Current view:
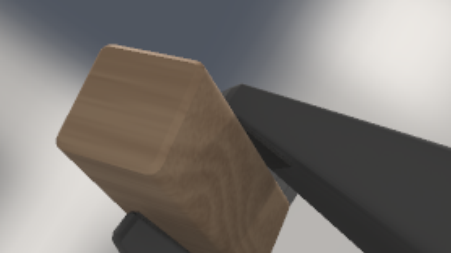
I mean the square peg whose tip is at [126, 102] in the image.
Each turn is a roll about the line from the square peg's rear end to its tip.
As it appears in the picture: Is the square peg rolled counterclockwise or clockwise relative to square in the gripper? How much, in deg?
14.9 degrees counterclockwise
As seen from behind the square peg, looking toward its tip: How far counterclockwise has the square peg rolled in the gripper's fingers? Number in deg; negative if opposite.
-14.9
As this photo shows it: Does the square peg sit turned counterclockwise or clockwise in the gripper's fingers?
counterclockwise
